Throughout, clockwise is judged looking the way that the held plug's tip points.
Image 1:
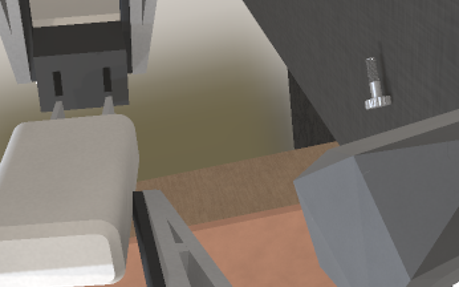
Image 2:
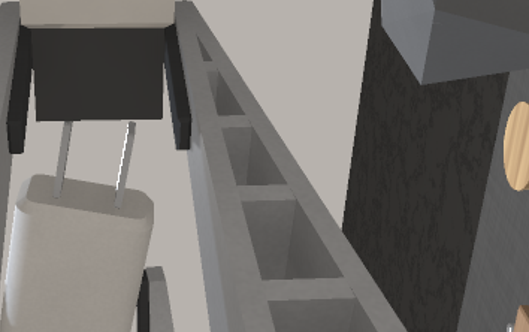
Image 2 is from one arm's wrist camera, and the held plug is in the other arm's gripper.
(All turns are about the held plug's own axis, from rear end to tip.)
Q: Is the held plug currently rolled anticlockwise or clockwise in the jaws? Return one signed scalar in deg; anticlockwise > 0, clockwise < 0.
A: +10
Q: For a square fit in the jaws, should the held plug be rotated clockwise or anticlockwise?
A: Clockwise
